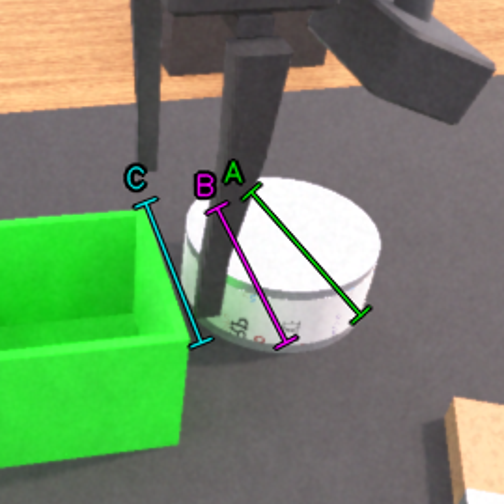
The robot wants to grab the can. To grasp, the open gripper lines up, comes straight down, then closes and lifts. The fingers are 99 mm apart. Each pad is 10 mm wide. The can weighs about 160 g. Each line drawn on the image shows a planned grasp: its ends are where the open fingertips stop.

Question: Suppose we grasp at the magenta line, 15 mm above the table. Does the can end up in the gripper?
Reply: Yes.
